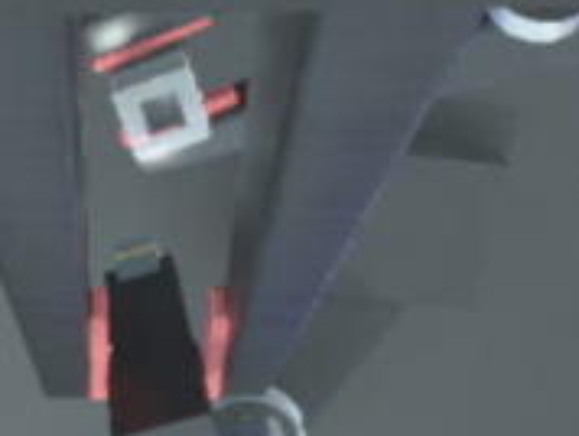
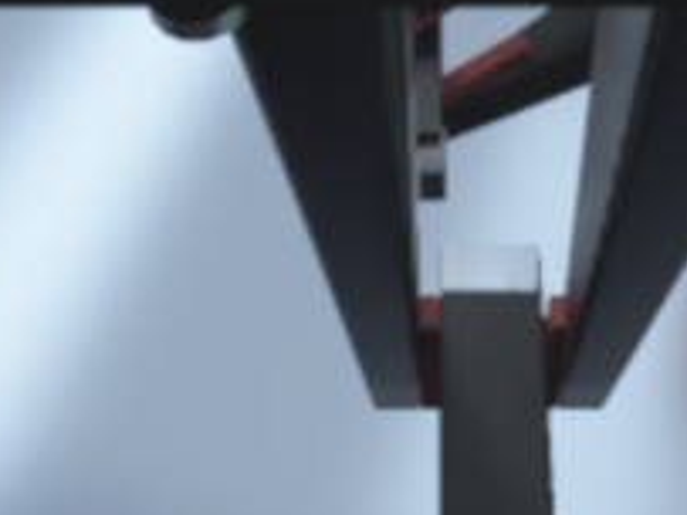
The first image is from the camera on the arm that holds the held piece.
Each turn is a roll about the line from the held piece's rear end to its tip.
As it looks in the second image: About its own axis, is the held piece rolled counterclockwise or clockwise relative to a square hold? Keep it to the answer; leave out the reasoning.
Clockwise

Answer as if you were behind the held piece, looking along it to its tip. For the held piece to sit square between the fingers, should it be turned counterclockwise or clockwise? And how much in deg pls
17° clockwise

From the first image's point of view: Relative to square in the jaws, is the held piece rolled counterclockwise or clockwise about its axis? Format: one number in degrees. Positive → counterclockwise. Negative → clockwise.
17

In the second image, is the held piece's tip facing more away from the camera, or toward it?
Toward

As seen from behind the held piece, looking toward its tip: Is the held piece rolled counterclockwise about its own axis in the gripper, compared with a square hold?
Yes
